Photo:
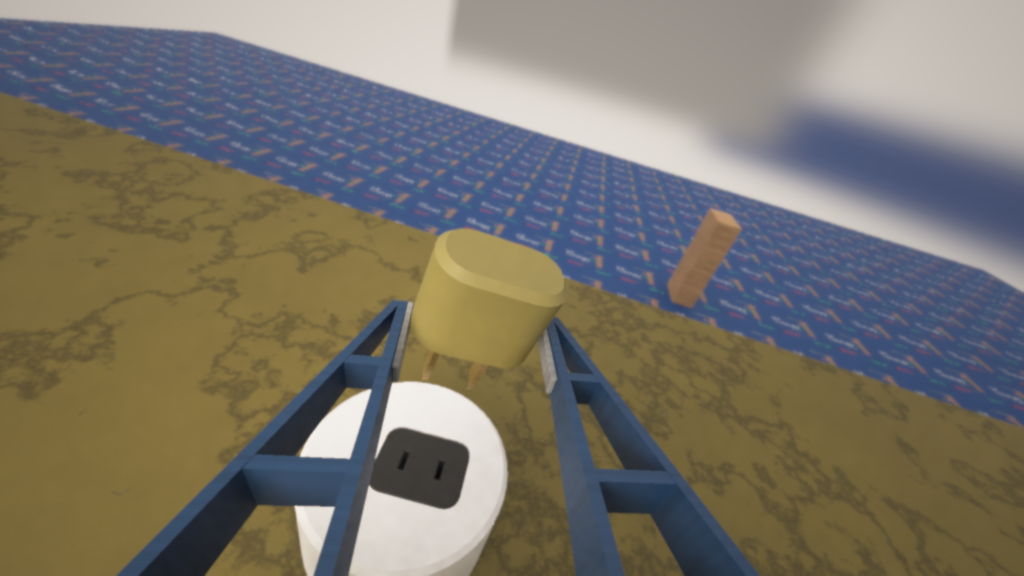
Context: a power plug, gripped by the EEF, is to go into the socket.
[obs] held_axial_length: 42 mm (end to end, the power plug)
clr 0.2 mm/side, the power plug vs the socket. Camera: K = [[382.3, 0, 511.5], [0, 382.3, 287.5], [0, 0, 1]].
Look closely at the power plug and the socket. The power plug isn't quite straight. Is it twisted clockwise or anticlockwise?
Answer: anticlockwise

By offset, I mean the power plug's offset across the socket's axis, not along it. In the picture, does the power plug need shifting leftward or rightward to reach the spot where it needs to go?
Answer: It needs shifting leftward.

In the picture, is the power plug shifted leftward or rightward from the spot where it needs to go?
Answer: It's shifted rightward.

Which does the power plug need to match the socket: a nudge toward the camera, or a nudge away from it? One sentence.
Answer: It needs a nudge away from the camera.

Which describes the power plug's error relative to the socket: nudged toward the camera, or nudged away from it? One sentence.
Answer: It's nudged toward the camera.

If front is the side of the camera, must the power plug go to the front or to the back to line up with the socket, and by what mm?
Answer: To the back, 1.4 mm.

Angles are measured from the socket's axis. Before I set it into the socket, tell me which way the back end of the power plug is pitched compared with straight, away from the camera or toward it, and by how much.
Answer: Toward the camera by 5°

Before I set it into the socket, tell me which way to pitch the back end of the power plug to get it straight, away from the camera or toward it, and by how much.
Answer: Away from the camera by 5°

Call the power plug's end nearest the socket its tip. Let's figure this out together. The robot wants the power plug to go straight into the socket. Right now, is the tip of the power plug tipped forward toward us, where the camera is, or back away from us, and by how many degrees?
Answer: Back away from us, 5 degrees.

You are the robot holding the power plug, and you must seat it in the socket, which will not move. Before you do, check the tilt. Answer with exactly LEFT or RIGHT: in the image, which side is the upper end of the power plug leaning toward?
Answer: RIGHT

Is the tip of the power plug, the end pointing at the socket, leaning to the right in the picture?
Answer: No

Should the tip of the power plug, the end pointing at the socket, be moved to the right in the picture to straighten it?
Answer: Yes
